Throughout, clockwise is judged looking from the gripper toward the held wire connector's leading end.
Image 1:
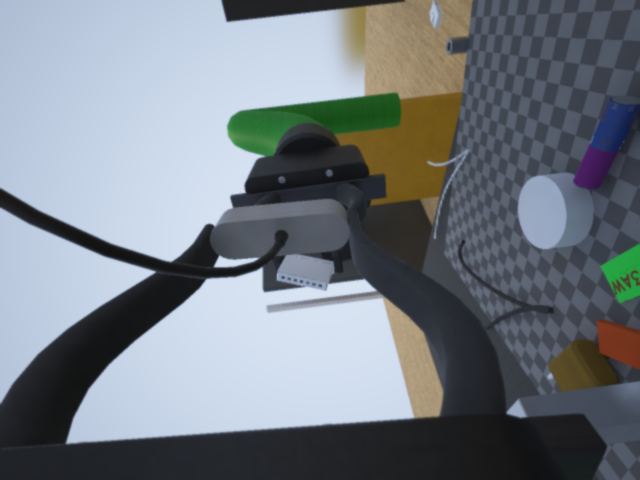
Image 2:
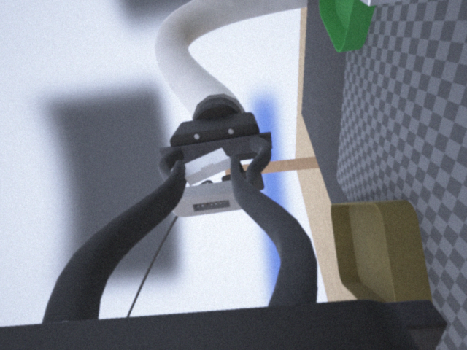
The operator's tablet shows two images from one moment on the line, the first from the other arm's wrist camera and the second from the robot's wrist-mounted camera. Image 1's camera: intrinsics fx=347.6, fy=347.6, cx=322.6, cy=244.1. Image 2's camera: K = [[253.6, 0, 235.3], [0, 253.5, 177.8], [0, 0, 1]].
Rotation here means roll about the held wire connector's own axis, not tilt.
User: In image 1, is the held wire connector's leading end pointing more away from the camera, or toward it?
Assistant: Toward
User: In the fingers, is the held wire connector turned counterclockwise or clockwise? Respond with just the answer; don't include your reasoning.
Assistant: Counterclockwise
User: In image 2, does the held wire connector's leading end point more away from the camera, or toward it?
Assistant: Away
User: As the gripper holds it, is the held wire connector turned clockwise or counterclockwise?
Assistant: Counterclockwise
